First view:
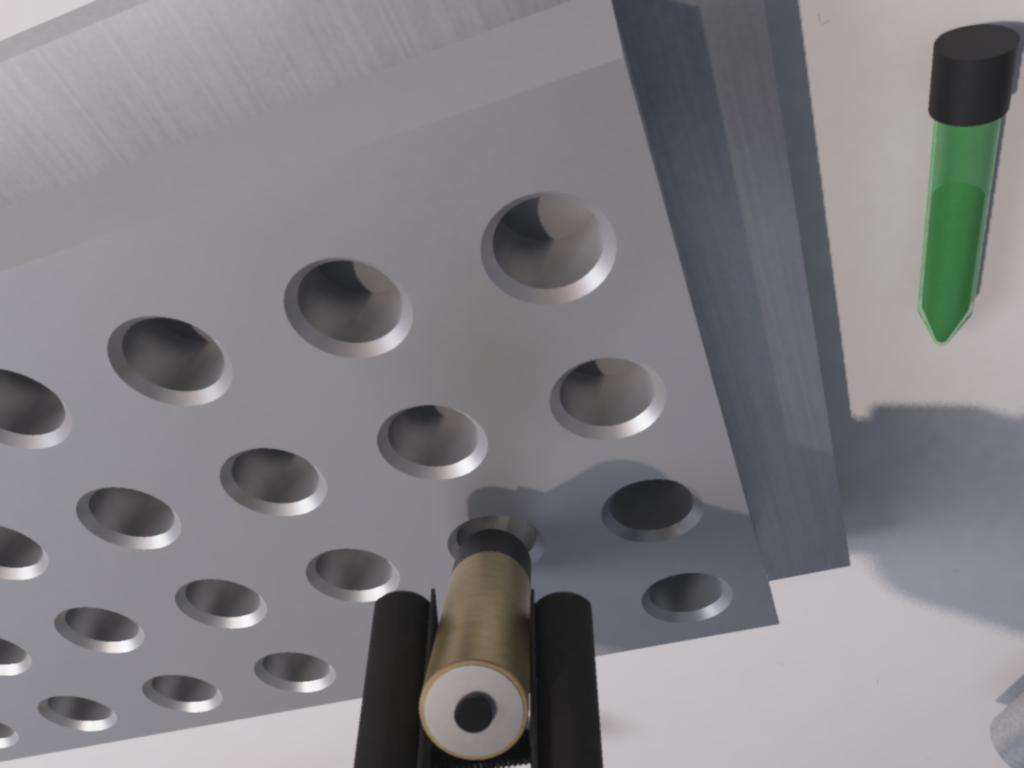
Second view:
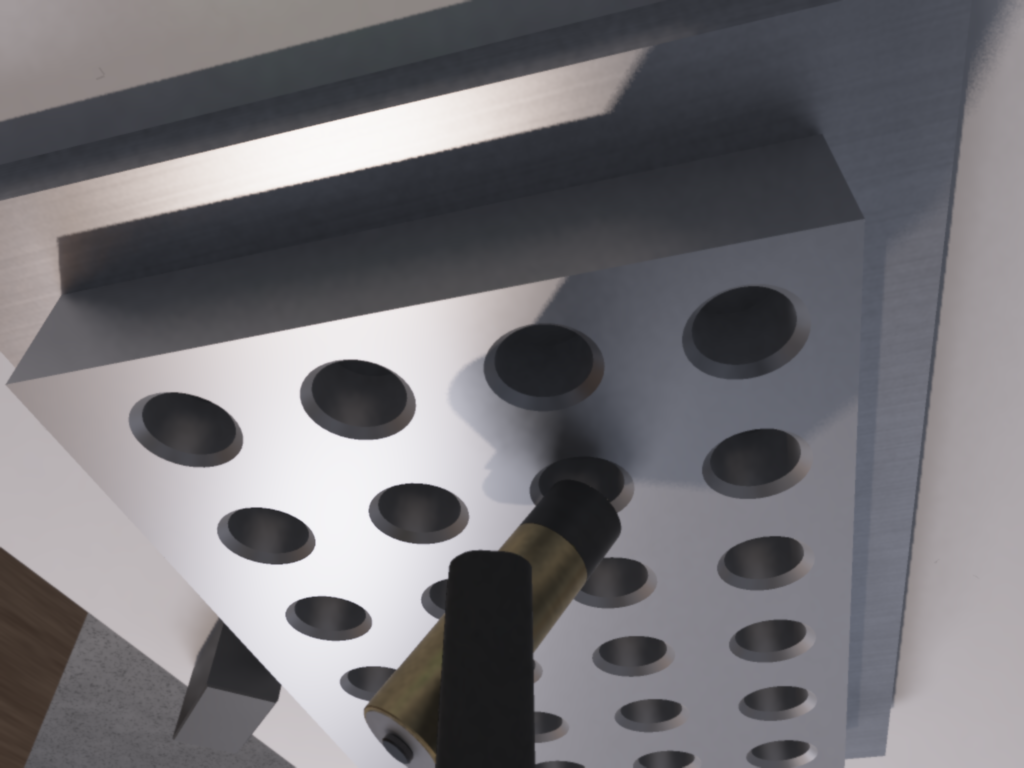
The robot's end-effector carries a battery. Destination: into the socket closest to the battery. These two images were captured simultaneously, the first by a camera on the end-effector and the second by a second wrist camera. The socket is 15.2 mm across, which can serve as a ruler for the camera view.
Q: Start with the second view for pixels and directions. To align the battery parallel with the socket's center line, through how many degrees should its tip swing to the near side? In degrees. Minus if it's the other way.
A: 5

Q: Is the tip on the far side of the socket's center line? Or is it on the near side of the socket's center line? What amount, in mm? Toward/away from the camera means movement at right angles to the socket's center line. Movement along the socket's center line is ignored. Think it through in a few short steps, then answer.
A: The second view: tip at (586, 510), socket at (581, 491)
The first view: tip at (493, 564), socket at (496, 545)
Let g be the gap along the axis, d the offset away from the second view's camera, and s the offset to the right in the second view
s ≈ 0.6 mm
In the second view it looks 3.4 mm out along the axis: 0.78 g + 0.62 d = 3.4
In the first view it looks -0.5 mm across the axis (right is positive): -0.98 d + 0.21 s = -0.5
Solving: g = 3.9 mm, d = 0.6 mm
Final answer: 0.6 mm to the far side

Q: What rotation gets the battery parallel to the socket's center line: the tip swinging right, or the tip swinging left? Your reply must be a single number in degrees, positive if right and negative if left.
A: -33
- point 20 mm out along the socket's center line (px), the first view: (494, 641)
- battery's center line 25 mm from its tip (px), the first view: (485, 624)
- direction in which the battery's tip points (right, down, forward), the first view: [0.03, -0.17, 0.98]
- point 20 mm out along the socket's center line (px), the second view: (587, 589)
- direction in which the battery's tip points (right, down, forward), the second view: [0.56, -0.56, 0.61]
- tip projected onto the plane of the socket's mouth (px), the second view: (585, 493)
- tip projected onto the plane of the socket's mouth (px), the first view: (493, 547)
